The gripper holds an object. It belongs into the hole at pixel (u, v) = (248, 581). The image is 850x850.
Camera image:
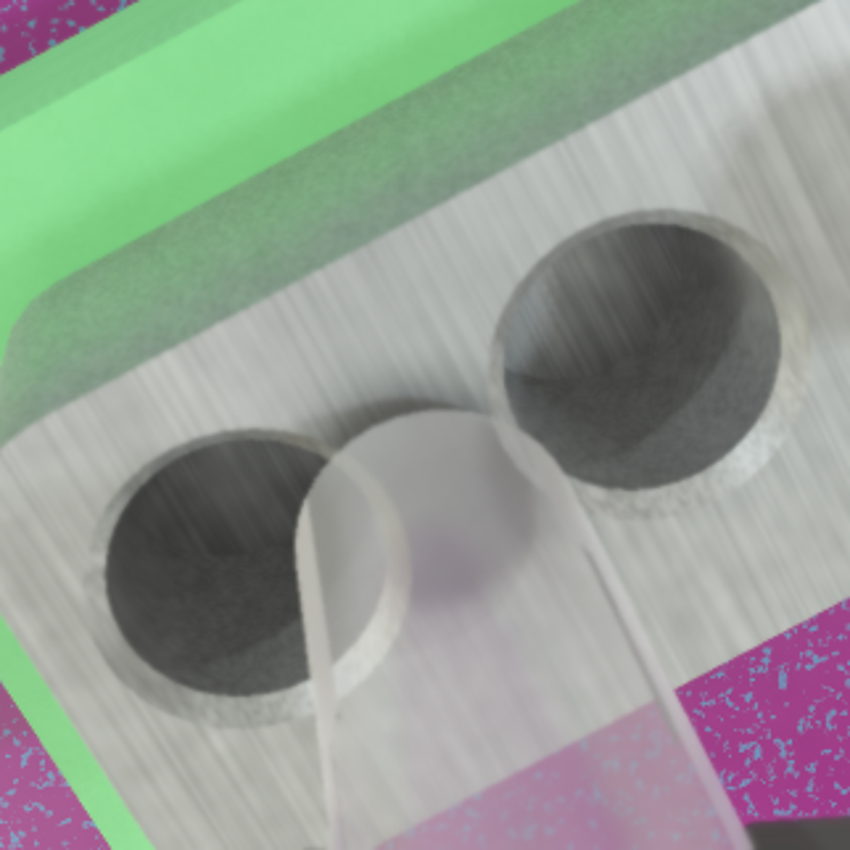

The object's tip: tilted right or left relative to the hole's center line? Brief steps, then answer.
Tip at [436, 537]
30 mm back along its center line: [504, 759]
If it were straight, that would be at [520, 754]
The difference has a component of 16.9 px left
At about 14.13 px/mm, that's 16.9 / 14.13 = 1.2 mm
Its back end leans asin(1.2 / 30) = 2° that way, so its tip points right
=> Right

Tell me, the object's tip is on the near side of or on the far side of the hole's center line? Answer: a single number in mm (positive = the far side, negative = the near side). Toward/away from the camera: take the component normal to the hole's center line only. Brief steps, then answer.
Tip at [436, 537], hole at [248, 581]
Gap along the axis ≈ 3.2 mm
Pushed straight in, it lands at [430, 519]
Its miss has a component of 12.9 px to the near side
Scale that way ≈ 9.83 px/mm
Offset = 12.9 / 9.83 = 1.3 mm
=> -1.3

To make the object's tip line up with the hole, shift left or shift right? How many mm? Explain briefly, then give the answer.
Tip at [436, 537], hole at [248, 581]
Gap along the axis ≈ 3.2 mm
Pushed straight in, it lands at [430, 519]
Its miss has a component of 191.5 px right
Scale that way ≈ 10.87 px/mm
Offset = 191.5 / 10.87 = 17.6 mm
=> Left, 17.6 mm

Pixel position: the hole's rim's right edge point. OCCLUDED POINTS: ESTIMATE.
[386, 544]
